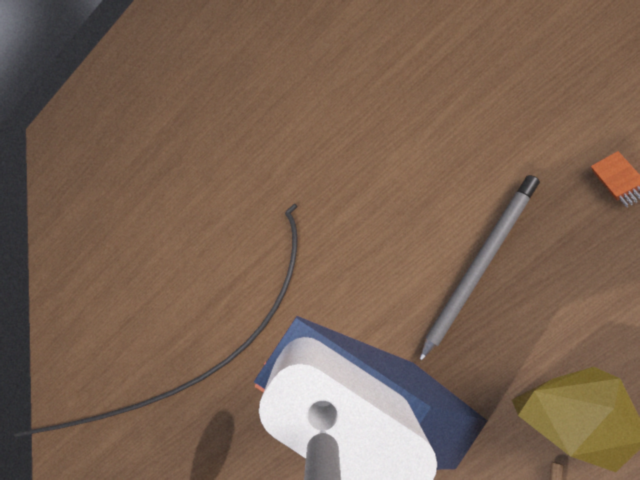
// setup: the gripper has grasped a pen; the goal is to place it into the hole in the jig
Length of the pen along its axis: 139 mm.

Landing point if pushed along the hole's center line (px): x=322, y=417
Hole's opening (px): x=322, y=416

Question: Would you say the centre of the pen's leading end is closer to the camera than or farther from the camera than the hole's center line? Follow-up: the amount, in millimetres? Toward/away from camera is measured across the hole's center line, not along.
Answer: 0 mm
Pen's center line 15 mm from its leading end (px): x=322, y=452
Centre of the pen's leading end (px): x=322, y=430
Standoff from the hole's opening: 11 mm

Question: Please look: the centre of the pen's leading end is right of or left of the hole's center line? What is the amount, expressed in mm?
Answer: 0 mm

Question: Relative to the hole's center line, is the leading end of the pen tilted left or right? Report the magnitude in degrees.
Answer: 0 degrees
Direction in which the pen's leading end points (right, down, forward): [0.01, 0.00, 1.00]
